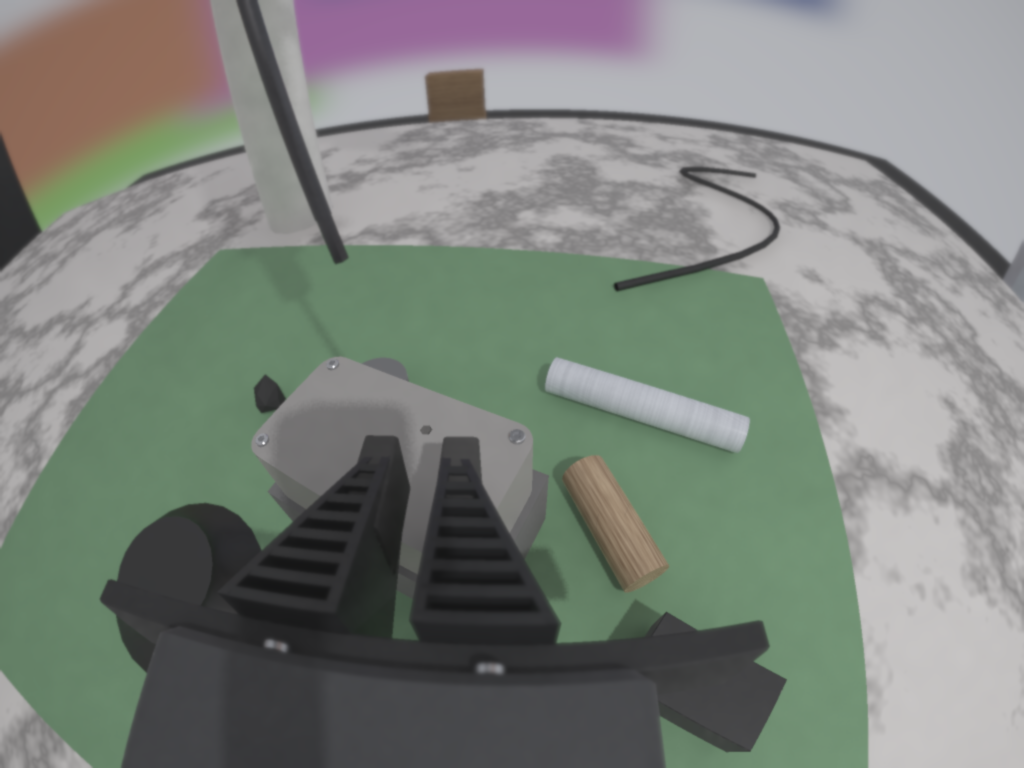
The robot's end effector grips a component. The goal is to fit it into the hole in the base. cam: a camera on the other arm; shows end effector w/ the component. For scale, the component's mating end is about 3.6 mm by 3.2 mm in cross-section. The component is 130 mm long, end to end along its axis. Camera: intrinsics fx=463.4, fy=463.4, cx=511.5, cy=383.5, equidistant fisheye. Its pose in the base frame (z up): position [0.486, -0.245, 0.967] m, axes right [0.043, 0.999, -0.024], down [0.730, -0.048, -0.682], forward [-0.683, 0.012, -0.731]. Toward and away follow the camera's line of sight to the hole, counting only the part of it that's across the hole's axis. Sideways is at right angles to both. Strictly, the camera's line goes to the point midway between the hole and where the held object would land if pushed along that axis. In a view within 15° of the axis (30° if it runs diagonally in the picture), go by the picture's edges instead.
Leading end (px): [341, 260]
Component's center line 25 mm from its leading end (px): [296, 147]
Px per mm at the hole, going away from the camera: 2.5
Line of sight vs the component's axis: 71 deg
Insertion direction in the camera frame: [0.02, 0.68, 0.73]
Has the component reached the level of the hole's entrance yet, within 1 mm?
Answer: No
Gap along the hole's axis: 6.86 cm
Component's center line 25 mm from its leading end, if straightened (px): [312, 144]
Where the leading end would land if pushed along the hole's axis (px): [404, 456]
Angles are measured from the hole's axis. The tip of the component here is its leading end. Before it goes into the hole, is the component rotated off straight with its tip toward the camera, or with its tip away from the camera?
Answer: It's rotated with its tip toward the camera.
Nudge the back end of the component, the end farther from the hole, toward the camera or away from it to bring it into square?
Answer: Toward the camera
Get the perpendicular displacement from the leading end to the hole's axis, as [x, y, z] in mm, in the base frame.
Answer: [-9.7, 6.1, 0.0]
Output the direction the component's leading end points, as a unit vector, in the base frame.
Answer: [0.09, 0.17, -0.98]
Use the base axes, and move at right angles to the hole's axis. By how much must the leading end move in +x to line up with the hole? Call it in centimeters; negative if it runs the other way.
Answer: -0.97
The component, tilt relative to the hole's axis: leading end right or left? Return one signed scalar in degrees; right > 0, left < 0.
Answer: +7
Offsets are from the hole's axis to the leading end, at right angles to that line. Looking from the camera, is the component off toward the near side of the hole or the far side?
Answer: Near side
